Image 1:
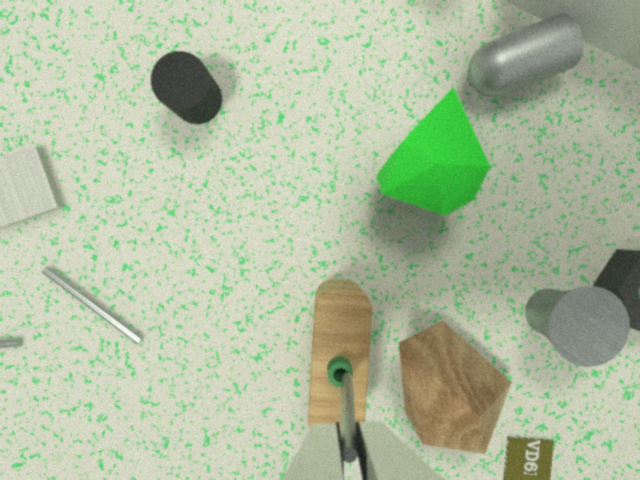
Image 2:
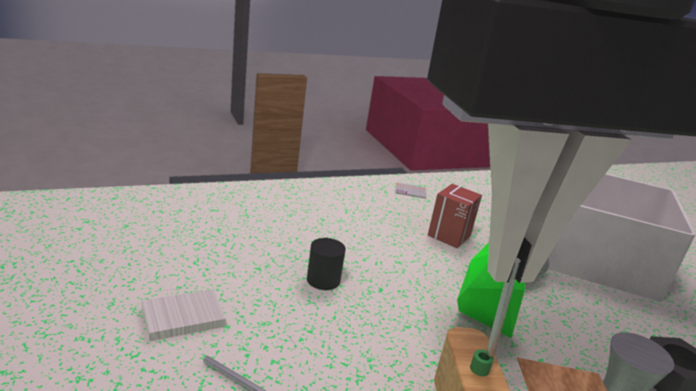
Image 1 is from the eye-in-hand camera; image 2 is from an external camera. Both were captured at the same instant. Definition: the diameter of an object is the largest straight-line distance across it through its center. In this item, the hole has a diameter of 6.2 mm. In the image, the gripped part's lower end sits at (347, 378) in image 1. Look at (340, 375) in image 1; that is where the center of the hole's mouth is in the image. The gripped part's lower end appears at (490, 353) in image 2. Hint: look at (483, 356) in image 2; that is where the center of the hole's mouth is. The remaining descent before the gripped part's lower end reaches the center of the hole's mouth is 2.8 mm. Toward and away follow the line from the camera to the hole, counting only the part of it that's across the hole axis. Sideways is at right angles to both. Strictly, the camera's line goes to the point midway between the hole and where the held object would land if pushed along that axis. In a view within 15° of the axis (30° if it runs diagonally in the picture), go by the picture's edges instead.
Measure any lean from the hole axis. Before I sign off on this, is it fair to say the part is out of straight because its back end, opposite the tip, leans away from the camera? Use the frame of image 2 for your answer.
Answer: No

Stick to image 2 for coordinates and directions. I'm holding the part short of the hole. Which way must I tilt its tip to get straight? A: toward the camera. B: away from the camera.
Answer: A

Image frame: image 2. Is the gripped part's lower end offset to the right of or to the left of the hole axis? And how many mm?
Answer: 3 mm right

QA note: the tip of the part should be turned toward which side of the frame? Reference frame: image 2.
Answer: Left
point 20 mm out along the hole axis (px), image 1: (343, 392)
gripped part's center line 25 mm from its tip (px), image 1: (347, 403)
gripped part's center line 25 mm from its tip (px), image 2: (500, 317)
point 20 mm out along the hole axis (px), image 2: (493, 327)
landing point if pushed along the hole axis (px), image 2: (488, 357)
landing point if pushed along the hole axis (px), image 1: (346, 376)
